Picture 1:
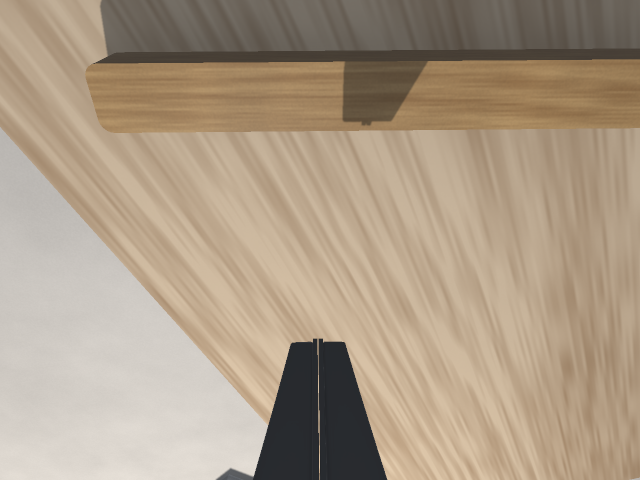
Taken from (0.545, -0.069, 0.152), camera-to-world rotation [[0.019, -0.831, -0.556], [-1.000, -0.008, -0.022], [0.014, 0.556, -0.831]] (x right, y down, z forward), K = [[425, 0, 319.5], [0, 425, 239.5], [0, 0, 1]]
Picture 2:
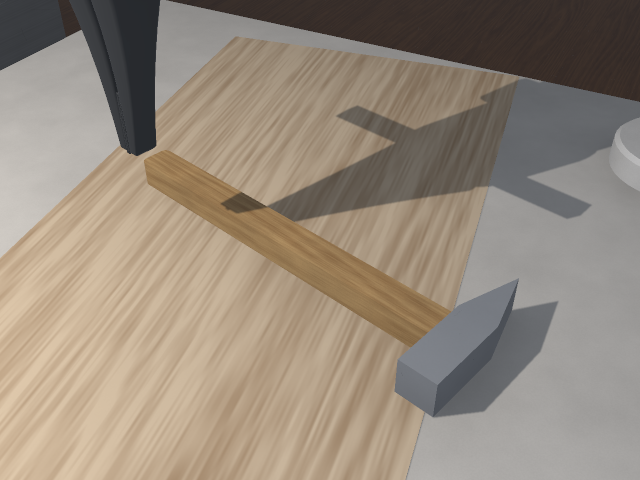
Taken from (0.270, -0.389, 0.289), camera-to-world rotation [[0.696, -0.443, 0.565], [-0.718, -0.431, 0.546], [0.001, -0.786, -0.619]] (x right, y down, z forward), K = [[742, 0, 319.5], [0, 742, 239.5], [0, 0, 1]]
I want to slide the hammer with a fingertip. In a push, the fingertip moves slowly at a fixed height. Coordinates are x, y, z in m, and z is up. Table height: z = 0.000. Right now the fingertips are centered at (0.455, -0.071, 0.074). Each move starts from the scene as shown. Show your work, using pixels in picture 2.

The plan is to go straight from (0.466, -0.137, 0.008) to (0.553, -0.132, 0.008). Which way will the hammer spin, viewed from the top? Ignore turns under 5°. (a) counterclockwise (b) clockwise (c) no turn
Center of mass: (427, 328)
Path: (240, 284) to (339, 216)
Looking along the push, its line passes 0.102 m left of the center of mass.
Pushing on the left turns it clockwise.
Answer: b

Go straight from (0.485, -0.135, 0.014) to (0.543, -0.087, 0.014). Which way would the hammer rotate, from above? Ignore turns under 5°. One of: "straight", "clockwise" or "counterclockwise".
Center of mass: (427, 328)
Path: (261, 258) to (278, 185)
Looking along the push, its line passes 0.094 m left of the center of mass.
Pushing on the left turns it clockwise.
Answer: clockwise

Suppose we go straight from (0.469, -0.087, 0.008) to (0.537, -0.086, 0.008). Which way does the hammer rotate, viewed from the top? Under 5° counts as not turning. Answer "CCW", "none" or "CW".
Center of mass: (427, 328)
Path: (191, 244) to (271, 197)
Looking along the push, its line passes 0.150 m left of the center of mass.
Pushing on the left turns it clockwise.
Answer: CW

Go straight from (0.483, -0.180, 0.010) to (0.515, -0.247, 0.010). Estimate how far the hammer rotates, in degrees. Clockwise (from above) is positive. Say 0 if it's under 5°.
Center of mass: (427, 328)
Path: (315, 304) to (449, 335)
Looking along the push, its line passes 0.001 m left of the center of mass.
The fingertip meets that side 66° from head-on, so it slides along it, and the force ends up left of the center of mass.
That turns it clockwise.
Answer: 11

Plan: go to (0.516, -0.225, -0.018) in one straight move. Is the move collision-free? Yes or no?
Path of the gripper's tip: (139, 148) to (414, 349)
Height above the table: 0.074 m to -0.018 m
After 0.117 m, a finger hits the hammer at (319, 267).
Answer: No

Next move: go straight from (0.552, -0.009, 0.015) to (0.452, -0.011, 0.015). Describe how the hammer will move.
Center of mass: (427, 328)
Path: (212, 137) to (94, 195)
Looking along the push, its line passes 0.227 m right of the center of mass.
Pushing on the right turns it counterclockwise.
Answer: It slides, and turns counterclockwise by about 15° (seen from above).

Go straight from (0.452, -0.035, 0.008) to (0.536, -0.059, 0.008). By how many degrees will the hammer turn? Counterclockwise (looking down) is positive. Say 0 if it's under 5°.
Center of mass: (427, 328)
Path: (117, 220) to (243, 181)
Looking along the push, its line passes 0.178 m left of the center of mass.
Pushing on the left turns it clockwise.
Answer: -14

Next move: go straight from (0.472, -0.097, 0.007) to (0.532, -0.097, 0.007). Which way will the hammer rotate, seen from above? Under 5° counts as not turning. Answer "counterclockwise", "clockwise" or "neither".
Center of mass: (427, 328)
Path: (204, 249) to (276, 207)
Looking along the push, its line passes 0.140 m left of the center of mass.
Pushing on the left turns it clockwise.
Answer: clockwise
